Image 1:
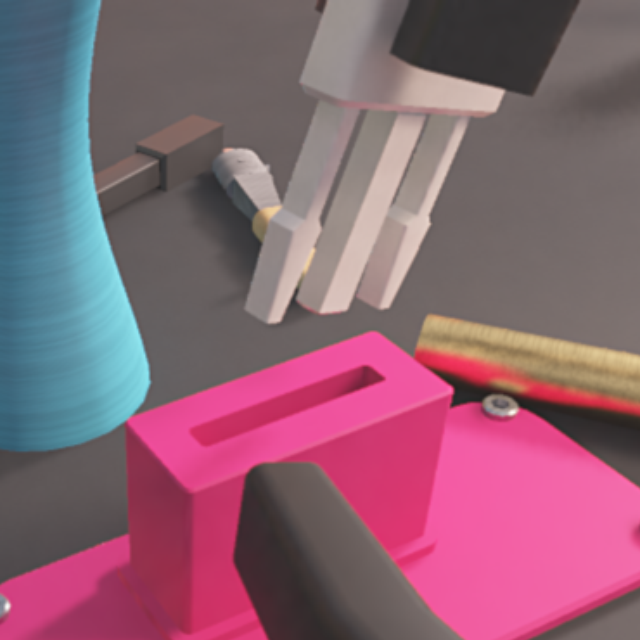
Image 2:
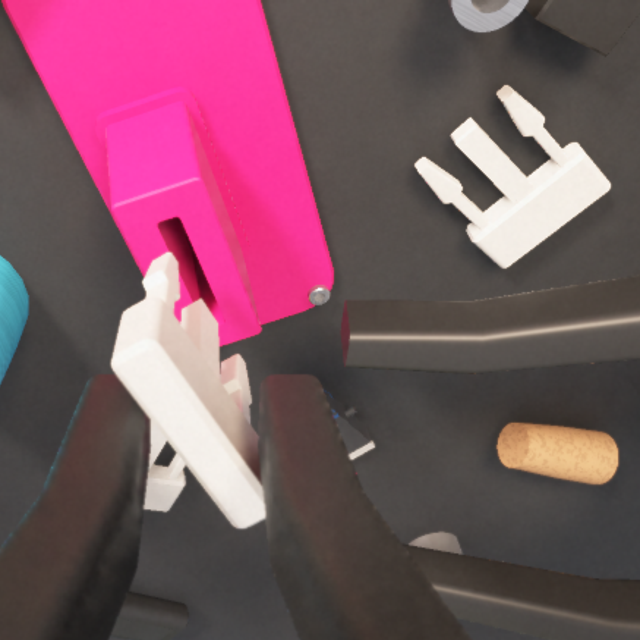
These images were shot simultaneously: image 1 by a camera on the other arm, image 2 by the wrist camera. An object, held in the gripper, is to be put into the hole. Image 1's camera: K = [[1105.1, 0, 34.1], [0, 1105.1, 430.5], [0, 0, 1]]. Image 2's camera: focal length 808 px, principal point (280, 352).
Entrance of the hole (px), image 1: (288, 404)
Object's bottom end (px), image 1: (320, 308)
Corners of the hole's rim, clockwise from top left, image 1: (185, 429), (367, 363), (388, 379), (203, 448)
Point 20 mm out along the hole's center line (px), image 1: (298, 280)
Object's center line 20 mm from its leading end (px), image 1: (378, 161)
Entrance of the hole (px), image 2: (193, 276)
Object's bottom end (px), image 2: (200, 315)
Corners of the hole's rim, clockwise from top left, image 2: (155, 223), (179, 215), (226, 323), (205, 329)
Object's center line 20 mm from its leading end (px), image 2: (199, 365)
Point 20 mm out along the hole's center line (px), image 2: (205, 346)
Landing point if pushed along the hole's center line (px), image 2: (191, 263)
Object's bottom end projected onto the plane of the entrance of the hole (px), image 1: (311, 399)

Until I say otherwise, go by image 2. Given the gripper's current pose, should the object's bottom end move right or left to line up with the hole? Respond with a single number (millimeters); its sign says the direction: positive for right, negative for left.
0.0

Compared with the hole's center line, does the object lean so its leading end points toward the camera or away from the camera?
Away

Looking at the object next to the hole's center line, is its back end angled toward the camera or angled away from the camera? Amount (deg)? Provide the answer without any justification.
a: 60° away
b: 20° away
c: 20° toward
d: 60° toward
c

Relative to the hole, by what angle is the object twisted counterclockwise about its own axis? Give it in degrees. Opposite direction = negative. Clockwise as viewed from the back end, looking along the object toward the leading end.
12

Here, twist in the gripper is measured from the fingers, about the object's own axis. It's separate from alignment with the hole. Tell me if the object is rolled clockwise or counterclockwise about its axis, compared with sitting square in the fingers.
Counterclockwise

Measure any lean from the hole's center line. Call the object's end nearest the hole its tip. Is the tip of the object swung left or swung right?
It's swung right.

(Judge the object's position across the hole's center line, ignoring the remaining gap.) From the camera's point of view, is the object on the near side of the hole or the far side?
The near side.

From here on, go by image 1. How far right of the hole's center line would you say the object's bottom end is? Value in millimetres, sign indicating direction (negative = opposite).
3.0
